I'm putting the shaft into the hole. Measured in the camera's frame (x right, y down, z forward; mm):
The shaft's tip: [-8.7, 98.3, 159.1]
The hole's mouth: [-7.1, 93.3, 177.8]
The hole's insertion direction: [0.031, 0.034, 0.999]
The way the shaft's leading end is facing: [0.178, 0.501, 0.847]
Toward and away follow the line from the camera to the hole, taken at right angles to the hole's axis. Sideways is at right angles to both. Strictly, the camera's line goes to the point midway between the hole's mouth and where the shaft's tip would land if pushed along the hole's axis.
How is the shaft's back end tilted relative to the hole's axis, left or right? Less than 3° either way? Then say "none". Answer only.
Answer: left
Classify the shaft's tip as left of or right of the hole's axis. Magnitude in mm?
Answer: left, 0.2 mm
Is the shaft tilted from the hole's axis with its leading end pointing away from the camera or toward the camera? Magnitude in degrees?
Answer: away, 27°
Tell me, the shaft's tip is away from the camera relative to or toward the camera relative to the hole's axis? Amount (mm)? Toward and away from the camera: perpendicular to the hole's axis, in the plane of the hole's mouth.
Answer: away, 5.7 mm
